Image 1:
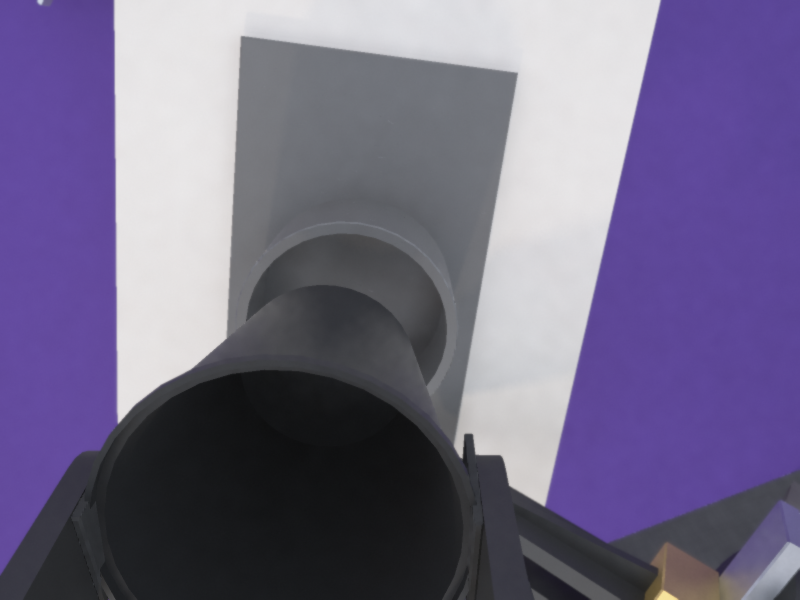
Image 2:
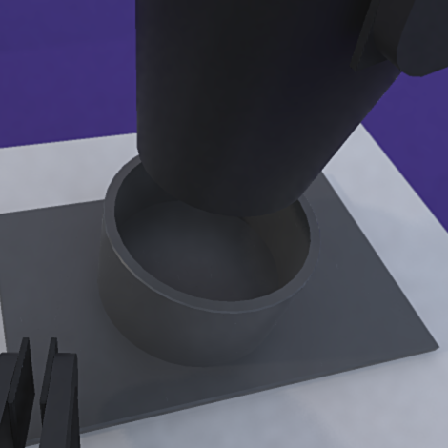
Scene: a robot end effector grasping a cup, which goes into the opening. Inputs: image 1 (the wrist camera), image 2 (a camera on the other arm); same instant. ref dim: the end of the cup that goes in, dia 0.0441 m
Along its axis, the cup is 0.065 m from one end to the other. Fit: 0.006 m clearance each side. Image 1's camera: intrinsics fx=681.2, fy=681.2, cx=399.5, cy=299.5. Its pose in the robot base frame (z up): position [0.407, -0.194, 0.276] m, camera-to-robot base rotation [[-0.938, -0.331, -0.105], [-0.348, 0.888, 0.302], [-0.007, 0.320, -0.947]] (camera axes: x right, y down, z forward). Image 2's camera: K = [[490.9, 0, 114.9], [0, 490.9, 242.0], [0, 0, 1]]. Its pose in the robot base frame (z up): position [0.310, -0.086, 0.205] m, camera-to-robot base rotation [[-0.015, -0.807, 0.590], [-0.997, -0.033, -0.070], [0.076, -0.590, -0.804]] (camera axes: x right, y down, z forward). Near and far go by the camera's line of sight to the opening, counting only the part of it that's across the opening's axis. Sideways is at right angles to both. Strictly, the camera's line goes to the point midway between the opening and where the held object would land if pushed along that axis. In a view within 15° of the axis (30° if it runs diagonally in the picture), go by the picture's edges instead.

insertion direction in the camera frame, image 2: [-0.08, 0.59, 0.80]
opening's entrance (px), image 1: (346, 331)
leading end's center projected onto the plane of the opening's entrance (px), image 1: (335, 335)
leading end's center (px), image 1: (326, 369)
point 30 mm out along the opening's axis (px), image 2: (242, 134)
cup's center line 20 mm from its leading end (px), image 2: (247, 80)
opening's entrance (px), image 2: (212, 215)
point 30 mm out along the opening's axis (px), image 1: (336, 377)
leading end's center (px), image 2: (224, 148)
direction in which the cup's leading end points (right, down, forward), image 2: [-0.08, 0.59, 0.80]

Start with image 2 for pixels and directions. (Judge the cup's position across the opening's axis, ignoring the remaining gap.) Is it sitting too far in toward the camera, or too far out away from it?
Too far out away from it

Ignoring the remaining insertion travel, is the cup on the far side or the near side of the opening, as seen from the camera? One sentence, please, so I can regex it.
It is on the far side.
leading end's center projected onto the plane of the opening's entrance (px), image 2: (203, 208)
